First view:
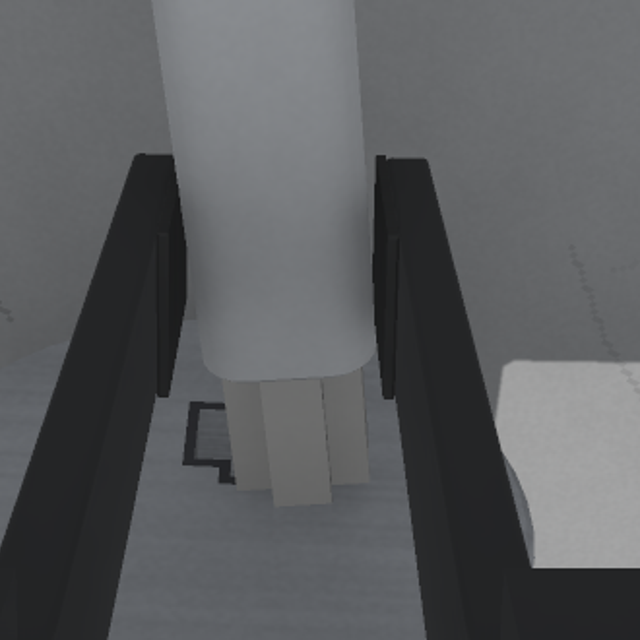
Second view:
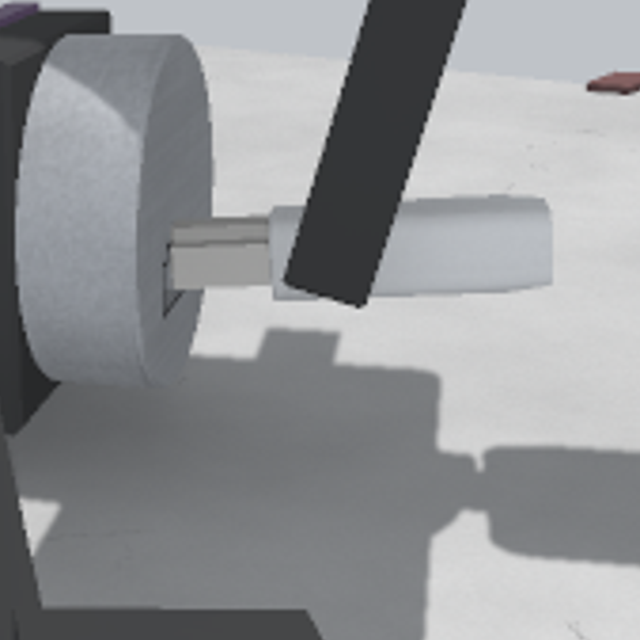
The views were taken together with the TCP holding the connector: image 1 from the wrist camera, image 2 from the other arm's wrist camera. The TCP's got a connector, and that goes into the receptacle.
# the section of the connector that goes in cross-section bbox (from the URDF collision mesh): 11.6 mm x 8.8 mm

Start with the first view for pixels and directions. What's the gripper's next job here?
Tilt the connector's back end 7.6° right and 4.1° farther from the camera, pivoting on its leading end. Move the connector 3.8 mm left and 4.5 mm farther from the camera. Then guide it straight in.
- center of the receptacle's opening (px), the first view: [263, 436]
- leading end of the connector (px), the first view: [303, 462]
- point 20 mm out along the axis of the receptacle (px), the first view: [274, 254]
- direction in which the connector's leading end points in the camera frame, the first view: [0.04, 0.82, 0.58]
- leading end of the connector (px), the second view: [174, 258]
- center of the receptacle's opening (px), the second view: [173, 279]
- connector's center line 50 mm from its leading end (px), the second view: [510, 242]
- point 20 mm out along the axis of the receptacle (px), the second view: [299, 287]
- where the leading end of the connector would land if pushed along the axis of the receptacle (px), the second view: [167, 257]
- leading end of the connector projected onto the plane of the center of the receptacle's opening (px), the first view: [302, 471]
